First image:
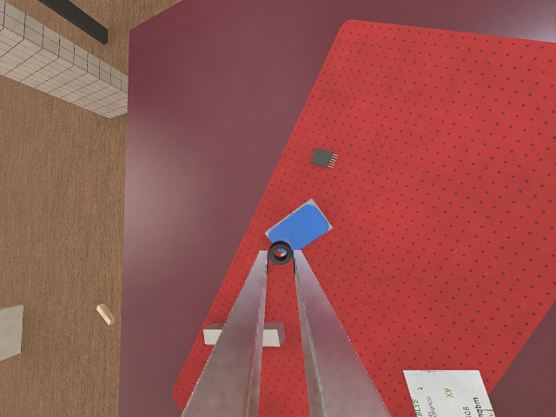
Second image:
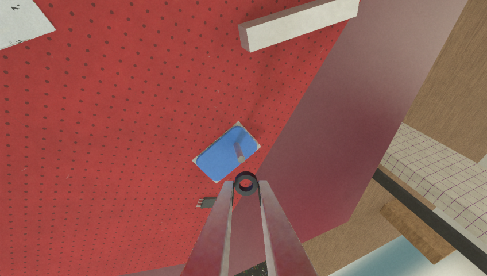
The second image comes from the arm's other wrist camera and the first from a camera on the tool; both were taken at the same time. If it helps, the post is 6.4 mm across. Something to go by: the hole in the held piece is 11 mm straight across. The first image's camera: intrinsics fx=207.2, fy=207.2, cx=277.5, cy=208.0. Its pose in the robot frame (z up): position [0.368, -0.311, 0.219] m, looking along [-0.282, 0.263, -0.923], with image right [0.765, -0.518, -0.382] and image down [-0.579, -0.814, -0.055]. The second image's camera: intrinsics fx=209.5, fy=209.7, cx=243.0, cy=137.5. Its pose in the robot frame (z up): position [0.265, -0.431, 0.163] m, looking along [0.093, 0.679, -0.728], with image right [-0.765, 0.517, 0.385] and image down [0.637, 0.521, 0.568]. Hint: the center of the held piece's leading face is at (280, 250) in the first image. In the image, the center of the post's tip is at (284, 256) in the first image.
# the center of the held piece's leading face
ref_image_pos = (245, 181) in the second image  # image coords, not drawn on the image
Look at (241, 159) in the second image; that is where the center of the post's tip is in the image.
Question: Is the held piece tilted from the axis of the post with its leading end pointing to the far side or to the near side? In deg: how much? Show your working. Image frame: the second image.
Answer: If it were straight, the held piece would be seen about 32° from end-on
It's seen about 29° from end-on
Its tail end leans 32 - 29 = 3° to the near side, so its leading end points to the far side
So: Far side, 3 deg
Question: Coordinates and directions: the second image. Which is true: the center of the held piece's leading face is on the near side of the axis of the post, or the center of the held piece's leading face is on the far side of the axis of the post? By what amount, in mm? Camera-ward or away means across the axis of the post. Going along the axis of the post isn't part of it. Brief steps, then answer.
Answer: The second image: leading end at (245, 181), post at (241, 159)
The first image: leading end at (280, 250), post at (284, 256)
Let g be the gap along the axis, d the offset away from the second image's camera, and s the offset to the right in the second image
s ≈ -2.1 mm
In the second image it looks 17.7 mm out along the axis: 0.44 g + 0.9 d + 0.01 s = 17.7
In the first image it looks -3.7 mm out along the axis: 0.49 g - 0.77 d + 0.41 s = -3.7
Solving: g = 14.2 mm, d = 12.7 mm
So: Far side, 12.7 mm
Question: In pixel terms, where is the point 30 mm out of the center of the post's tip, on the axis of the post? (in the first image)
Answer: (279, 275)
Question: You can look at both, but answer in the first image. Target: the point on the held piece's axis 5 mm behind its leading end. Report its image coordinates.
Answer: (280, 253)
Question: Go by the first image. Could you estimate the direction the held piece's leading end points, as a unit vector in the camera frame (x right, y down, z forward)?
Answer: [0.00, -0.30, 0.95]
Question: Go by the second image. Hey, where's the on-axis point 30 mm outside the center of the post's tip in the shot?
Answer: (247, 176)
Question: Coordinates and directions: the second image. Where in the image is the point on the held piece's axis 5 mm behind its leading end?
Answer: (245, 184)
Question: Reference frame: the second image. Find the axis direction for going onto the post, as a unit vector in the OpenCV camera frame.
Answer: [-0.15, -0.32, 0.94]
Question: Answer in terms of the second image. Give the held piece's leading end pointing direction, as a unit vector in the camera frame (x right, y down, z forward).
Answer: [0.00, -0.30, 0.95]
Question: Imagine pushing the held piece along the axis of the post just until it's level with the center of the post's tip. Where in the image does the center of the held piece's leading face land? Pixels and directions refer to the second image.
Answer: (243, 172)
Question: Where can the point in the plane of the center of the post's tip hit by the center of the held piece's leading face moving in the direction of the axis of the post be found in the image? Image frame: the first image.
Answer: (282, 243)
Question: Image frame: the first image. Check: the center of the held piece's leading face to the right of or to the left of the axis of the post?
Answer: Left
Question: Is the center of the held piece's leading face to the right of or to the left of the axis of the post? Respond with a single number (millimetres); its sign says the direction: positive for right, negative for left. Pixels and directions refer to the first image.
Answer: -4.5
